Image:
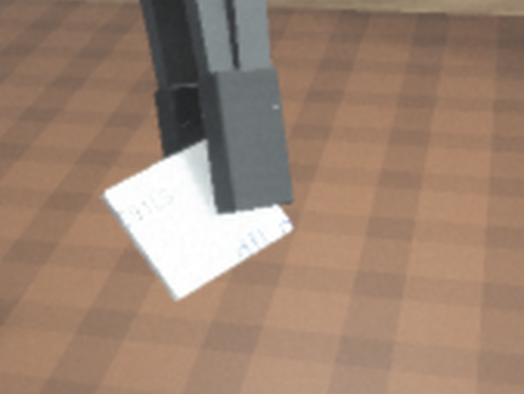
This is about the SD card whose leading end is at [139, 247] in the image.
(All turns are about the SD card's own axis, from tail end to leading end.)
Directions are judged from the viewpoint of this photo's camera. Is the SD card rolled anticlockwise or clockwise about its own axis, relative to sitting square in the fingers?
anticlockwise
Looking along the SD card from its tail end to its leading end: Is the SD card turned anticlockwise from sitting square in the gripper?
no
